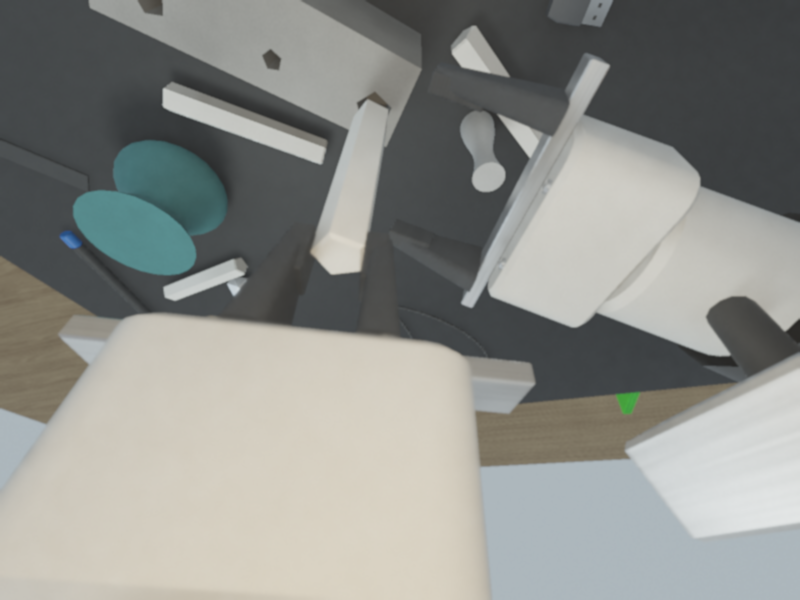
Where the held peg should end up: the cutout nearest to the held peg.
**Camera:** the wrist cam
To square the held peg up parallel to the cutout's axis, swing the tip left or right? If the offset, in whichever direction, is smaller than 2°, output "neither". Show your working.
Tip at [372, 118]
50 mm back along its center line: [360, 169]
If it were straight, that would be at [362, 171]
The difference has a component of 2.5 px left
At about 2.51 px/mm, that's 2.5 / 2.51 = 1.0 mm
Its rear end leans asin(1.0 / 50) = 1° that way, so its tip points right
=> neither
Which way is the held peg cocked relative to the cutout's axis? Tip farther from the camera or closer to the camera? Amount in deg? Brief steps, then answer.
If it were straight, the held peg would be seen about 24° from end-on
It's seen about 23° from end-on
Its rear end leans 24 - 23 = 1° closer to the camera, so its tip points farther from the camera
=> 1° farther
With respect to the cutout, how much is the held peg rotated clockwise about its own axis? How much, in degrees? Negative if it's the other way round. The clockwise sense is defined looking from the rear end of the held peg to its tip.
-19
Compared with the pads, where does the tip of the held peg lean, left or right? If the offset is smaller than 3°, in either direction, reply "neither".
neither
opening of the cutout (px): [373, 111]
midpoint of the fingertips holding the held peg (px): [341, 241]
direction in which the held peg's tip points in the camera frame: [0.05, -0.76, 0.65]
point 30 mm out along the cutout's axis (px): [368, 138]
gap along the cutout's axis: 10.4 mm
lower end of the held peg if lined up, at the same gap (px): [372, 120]
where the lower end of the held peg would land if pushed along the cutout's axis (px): [374, 109]
